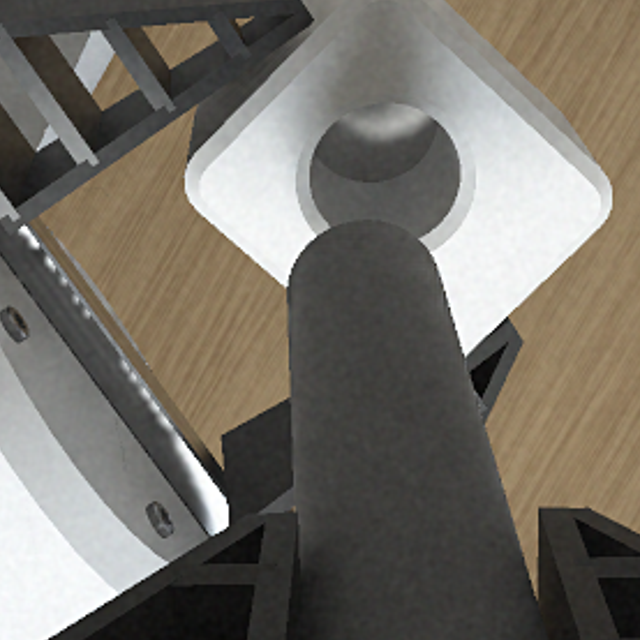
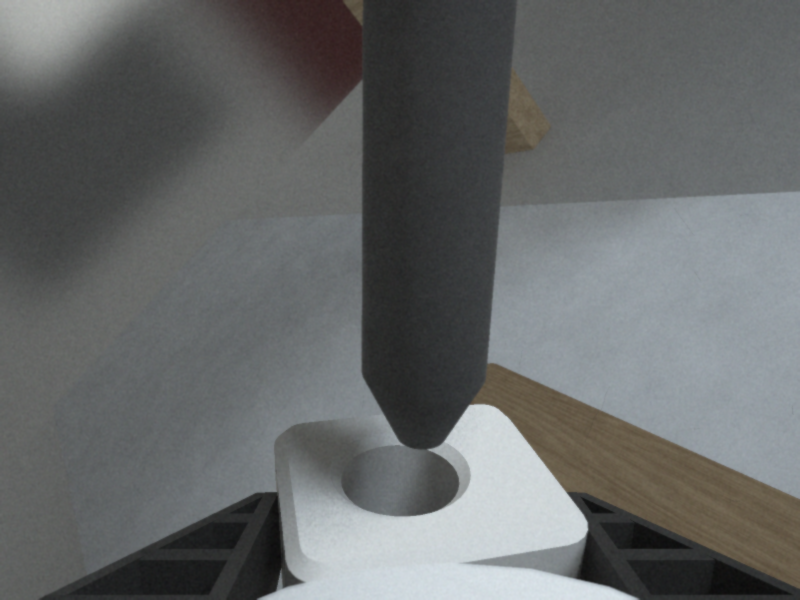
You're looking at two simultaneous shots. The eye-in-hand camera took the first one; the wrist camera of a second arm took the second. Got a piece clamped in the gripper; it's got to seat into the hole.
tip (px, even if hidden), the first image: (358, 257)
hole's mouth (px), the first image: (386, 180)
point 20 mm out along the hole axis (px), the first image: (399, 234)
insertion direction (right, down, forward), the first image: [-0.05, -0.25, 0.97]
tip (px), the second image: (421, 435)
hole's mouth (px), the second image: (400, 469)
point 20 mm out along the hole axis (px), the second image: (403, 368)
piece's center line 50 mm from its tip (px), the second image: (434, 109)
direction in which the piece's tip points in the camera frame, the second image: [-0.02, 0.93, 0.35]
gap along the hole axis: 11.7 mm
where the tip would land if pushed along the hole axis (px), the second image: (418, 495)
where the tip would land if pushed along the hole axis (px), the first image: (353, 225)
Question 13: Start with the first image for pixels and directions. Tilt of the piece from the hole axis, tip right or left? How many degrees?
0°
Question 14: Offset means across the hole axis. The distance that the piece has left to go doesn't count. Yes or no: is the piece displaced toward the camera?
No
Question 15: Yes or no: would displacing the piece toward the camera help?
Yes
